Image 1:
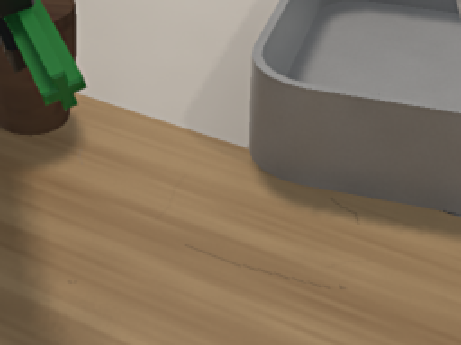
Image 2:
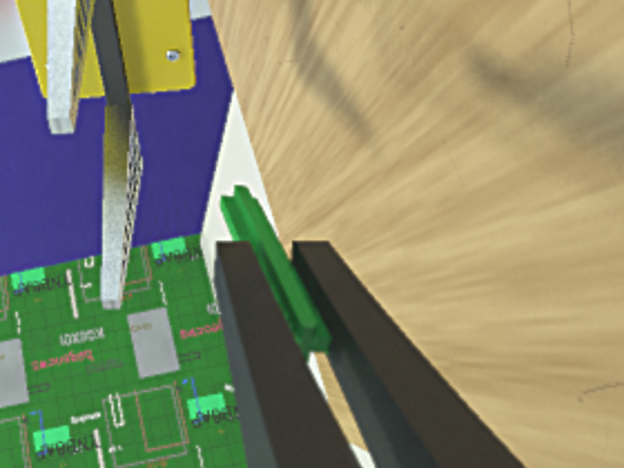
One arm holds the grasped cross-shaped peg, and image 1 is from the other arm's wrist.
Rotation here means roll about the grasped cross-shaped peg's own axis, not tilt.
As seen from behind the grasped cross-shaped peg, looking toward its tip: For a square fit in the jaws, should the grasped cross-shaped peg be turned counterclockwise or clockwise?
Counterclockwise
